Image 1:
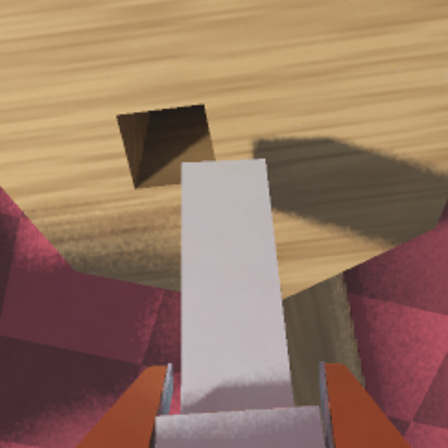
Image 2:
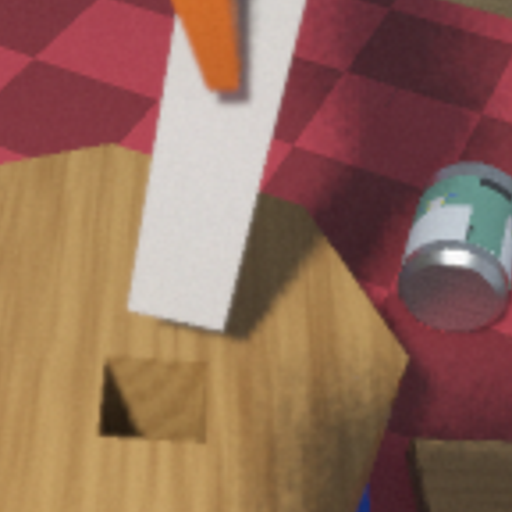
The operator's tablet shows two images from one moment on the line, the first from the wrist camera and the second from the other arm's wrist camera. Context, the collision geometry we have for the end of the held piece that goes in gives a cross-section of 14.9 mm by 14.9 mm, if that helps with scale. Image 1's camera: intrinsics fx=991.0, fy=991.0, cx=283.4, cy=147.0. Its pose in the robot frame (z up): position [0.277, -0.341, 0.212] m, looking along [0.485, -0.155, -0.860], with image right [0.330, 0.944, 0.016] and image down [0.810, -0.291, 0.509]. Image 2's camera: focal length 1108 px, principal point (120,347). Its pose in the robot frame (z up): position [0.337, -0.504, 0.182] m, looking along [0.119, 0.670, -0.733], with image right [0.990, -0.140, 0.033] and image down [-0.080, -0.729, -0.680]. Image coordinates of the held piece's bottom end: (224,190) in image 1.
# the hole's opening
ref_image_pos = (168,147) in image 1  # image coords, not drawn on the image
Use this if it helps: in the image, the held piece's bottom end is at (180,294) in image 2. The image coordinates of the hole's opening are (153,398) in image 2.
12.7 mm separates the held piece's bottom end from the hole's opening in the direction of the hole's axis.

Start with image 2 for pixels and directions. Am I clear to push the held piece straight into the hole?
Not yet. Swing the held piece's rear end 5° to the left and 3° toward the viewer, pivoting on its leading end. Twist it 8° anticlockwise, as seen from its rear end. Move the held piece 0.27 cm to the left and 1.10 cm toward the viewer. Then push it straight in.
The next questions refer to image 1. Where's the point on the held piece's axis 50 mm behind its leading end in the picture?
(236,403)
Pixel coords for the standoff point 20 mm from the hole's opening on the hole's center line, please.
(159,205)
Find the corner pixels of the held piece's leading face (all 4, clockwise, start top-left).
(188,163), (259,160), (259,215), (191,219)
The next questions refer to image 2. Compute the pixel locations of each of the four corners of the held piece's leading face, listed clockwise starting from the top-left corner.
(148,261), (225,277), (215,329), (134,311)
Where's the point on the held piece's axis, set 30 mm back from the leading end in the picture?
(214,133)
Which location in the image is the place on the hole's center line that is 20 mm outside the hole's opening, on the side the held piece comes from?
(161,309)
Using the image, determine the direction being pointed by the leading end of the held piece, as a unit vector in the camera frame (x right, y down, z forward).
[-0.12, 0.71, 0.69]
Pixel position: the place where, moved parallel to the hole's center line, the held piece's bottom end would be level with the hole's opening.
(175,349)
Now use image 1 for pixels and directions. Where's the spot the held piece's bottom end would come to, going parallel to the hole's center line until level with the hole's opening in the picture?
(227,154)
